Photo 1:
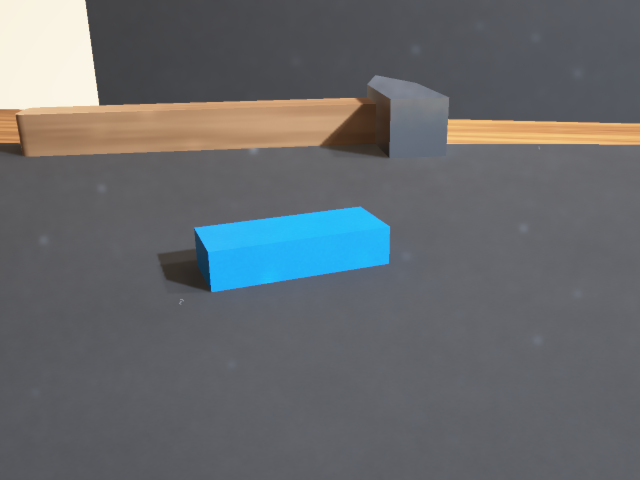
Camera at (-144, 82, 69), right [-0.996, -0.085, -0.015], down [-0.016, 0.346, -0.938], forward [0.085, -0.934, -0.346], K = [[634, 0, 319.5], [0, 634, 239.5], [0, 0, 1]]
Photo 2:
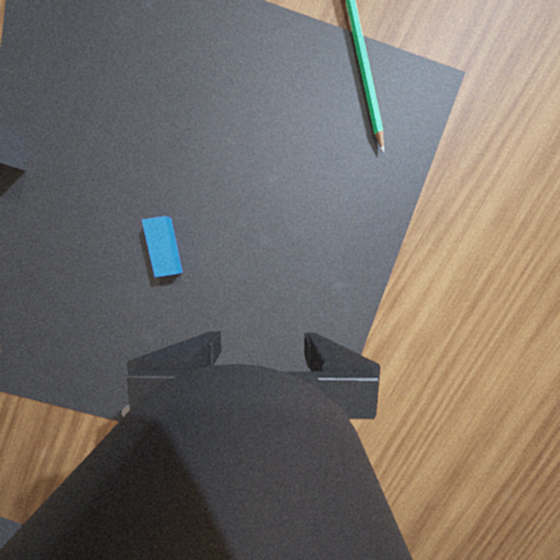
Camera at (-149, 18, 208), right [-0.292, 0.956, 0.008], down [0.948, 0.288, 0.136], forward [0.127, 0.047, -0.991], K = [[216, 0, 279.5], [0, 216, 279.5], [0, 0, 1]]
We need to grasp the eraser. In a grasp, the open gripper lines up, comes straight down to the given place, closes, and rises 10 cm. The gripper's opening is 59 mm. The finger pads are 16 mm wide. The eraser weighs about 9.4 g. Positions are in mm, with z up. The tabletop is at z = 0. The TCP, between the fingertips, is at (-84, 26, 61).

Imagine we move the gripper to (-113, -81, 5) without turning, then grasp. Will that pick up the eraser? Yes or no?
Yes

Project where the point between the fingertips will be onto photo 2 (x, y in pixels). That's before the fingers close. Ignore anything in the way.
(166, 256)

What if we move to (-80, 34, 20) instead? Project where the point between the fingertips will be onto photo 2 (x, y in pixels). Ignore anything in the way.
(273, 329)

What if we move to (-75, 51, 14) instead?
(289, 337)
